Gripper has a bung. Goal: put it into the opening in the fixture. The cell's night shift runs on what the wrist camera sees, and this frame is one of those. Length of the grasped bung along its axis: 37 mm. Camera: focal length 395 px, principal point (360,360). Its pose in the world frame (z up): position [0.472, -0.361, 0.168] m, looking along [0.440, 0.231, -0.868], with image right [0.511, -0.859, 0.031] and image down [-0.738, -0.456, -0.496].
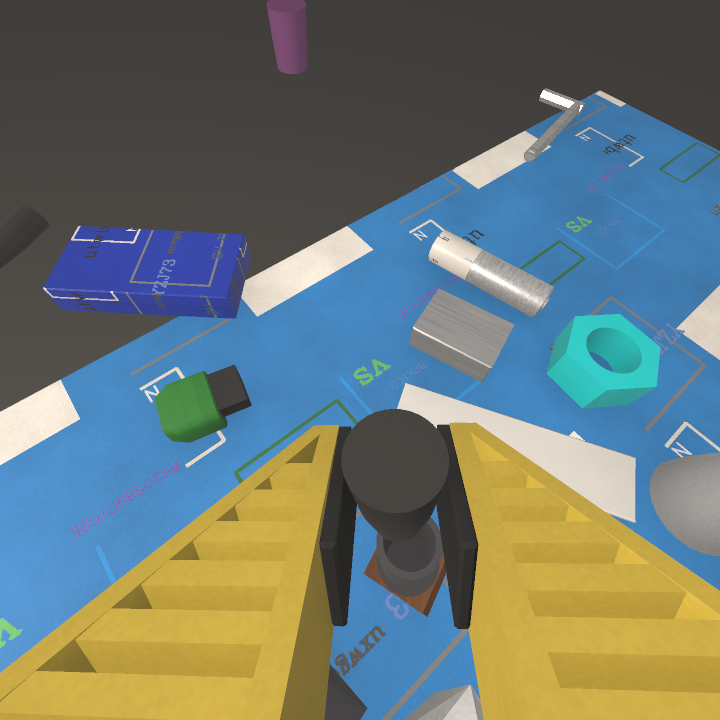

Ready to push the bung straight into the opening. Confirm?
Not yet. Shift the bung 3 mm to the right. Then slide it straight in.
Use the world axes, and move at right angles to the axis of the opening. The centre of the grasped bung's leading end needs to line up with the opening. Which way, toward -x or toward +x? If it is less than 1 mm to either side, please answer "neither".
+x
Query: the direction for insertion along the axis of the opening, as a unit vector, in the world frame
[0.00, -0.14, -0.99]
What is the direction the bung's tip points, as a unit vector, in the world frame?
[0.00, -0.14, -0.99]
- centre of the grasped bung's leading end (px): (397,515)
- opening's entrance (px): (409,542)
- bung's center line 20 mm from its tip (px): (396,489)
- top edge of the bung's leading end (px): (396,490)
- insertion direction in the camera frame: [0.09, 0.55, 0.83]
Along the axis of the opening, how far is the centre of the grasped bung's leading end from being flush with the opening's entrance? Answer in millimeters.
Can't tell exactly when looking along the axis: about 33 to 46 mm. A side view would help.
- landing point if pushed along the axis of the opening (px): (398,542)
